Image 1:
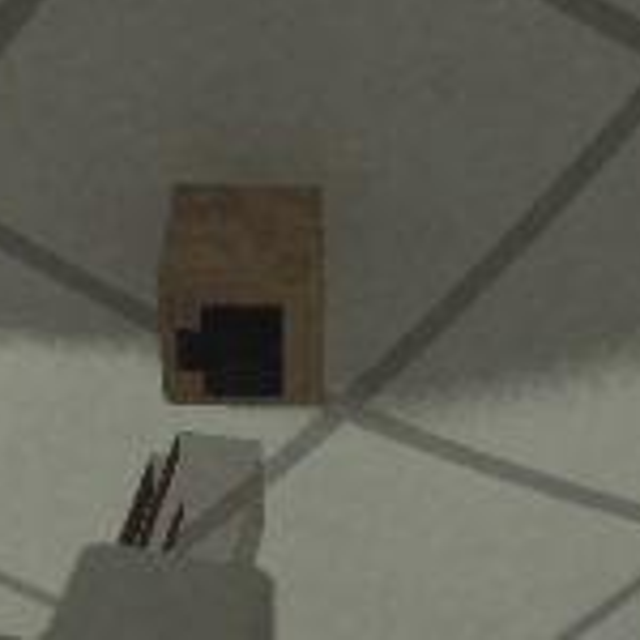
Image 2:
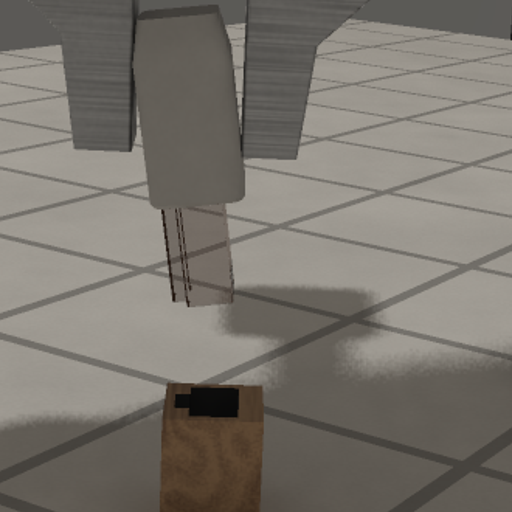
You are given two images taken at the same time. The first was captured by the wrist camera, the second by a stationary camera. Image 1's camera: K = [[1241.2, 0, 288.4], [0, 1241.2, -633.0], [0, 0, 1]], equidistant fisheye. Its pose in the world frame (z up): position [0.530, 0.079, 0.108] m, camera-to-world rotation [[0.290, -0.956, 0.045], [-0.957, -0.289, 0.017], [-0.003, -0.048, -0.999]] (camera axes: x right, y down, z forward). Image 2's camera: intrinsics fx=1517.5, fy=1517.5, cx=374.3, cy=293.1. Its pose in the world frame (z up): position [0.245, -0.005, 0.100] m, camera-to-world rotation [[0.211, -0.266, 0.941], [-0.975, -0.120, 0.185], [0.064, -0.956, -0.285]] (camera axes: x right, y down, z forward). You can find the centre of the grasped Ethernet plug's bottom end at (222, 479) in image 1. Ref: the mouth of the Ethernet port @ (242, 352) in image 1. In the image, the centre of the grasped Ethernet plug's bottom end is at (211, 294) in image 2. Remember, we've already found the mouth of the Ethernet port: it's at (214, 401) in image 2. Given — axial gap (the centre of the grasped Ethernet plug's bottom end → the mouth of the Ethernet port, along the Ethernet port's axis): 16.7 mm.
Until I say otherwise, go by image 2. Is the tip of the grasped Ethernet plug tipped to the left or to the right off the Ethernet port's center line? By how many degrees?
8° right
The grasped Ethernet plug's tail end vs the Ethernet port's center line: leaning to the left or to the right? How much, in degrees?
8° left
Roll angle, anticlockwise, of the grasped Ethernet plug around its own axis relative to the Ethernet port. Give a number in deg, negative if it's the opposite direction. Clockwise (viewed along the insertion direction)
0
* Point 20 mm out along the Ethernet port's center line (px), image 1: (233, 507)
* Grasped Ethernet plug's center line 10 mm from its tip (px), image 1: (196, 565)
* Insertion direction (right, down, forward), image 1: [0.00, 0.05, 1.00]
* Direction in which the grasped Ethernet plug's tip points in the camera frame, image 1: [0.15, 0.06, 0.99]
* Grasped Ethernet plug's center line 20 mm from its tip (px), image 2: (195, 160)
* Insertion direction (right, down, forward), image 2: [-0.06, 0.96, 0.28]
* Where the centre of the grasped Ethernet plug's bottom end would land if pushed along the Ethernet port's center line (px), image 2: (207, 401)
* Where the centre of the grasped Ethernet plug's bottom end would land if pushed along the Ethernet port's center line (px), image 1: (231, 352)
